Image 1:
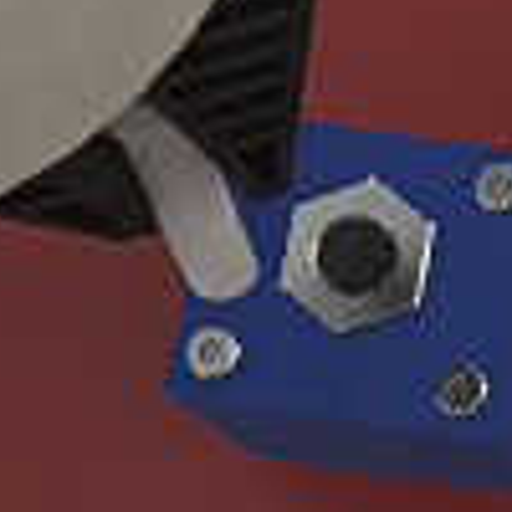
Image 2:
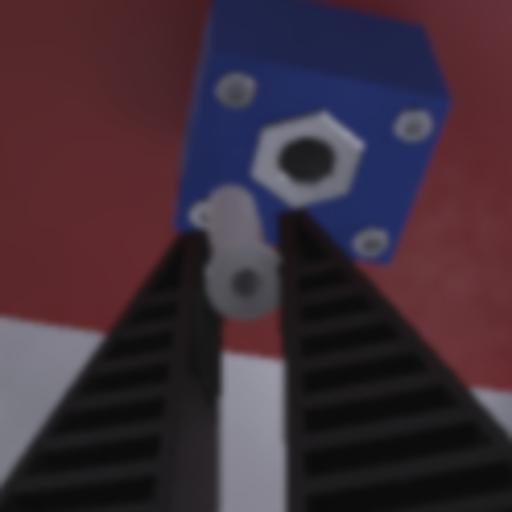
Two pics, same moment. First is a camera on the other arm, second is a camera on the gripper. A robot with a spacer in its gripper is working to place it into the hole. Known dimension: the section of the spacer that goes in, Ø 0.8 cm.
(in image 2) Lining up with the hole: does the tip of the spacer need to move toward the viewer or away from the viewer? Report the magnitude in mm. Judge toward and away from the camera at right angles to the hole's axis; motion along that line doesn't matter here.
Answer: Toward, 3.6 mm
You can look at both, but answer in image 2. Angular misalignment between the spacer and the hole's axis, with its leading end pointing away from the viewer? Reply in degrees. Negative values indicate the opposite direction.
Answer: +17
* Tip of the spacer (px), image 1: (222, 271)
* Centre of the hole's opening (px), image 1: (355, 254)
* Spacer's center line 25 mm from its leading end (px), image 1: (159, 129)
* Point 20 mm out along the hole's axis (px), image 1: (298, 192)
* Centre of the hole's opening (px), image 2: (307, 162)
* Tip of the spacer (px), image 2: (230, 208)
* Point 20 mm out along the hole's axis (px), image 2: (313, 234)
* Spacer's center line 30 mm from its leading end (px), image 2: (245, 280)
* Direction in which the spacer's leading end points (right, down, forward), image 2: [-0.09, -0.39, 0.91]
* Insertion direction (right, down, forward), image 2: [0.00, -0.65, 0.76]
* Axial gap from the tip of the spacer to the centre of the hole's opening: 7.8 mm
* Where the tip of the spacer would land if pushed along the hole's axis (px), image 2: (231, 182)
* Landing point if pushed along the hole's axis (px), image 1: (247, 293)
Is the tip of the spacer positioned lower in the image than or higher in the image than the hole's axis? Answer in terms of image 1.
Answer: Lower
